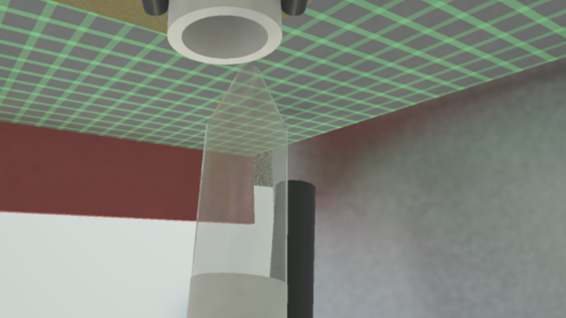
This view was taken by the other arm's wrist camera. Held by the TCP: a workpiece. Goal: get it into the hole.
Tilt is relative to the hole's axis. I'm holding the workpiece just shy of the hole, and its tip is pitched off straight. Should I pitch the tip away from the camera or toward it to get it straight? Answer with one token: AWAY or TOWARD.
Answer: TOWARD
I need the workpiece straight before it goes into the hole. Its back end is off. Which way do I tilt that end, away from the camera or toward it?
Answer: Away from the camera.
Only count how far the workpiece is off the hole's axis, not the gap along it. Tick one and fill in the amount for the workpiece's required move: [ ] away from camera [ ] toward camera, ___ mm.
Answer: Toward camera, 4.4 mm
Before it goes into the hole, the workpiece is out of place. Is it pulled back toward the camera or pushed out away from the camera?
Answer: Pushed out
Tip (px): (249, 70)
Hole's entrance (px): (224, 38)
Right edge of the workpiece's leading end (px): (259, 71)
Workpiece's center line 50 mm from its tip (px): (239, 257)
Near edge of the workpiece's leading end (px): (249, 65)
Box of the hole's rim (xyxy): [181, 15, 268, 58]
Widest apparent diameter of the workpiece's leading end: 19 px
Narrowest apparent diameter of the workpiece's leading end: 11 px
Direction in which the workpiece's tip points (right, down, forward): [0.07, -0.87, 0.48]
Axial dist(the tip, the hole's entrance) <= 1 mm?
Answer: No
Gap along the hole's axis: 7.4 mm
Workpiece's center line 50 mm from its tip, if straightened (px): (253, 262)
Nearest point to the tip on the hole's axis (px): (224, 63)
